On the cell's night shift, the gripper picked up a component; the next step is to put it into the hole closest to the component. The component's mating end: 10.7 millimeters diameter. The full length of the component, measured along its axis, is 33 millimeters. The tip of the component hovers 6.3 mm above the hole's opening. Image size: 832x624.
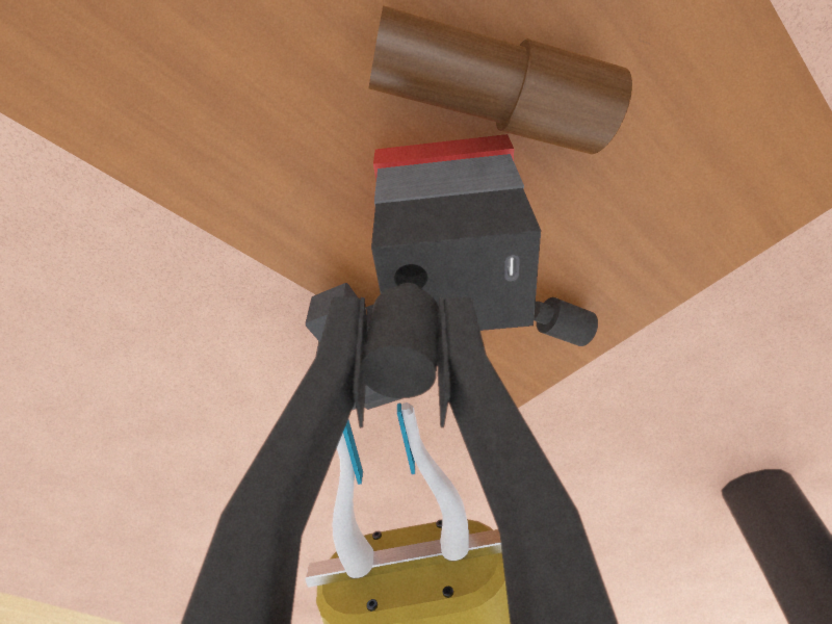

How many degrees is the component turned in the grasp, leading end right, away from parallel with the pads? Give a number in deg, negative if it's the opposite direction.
5
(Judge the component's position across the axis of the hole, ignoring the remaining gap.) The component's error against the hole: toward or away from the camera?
Away
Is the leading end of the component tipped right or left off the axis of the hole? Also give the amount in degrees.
right, 5°
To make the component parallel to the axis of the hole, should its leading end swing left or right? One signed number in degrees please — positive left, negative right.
5
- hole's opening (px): [411, 278]
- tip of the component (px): [408, 295]
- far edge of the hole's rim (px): [411, 291]
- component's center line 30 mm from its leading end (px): [399, 364]
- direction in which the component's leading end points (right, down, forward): [0.07, -0.64, 0.76]
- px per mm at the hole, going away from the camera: 2.5
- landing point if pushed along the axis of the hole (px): [408, 283]
